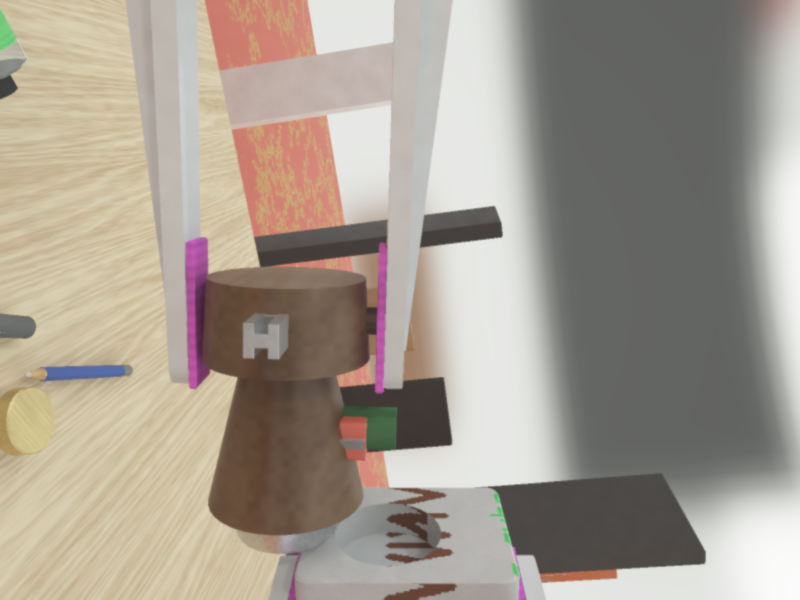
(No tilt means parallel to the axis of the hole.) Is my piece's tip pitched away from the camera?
No.

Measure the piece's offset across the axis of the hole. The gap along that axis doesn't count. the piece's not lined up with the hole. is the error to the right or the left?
to the left

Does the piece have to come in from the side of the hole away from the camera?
Yes

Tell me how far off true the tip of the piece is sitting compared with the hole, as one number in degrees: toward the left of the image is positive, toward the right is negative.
3°

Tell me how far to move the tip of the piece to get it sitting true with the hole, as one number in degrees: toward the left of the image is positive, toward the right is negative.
-3°

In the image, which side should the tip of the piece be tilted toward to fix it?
Right
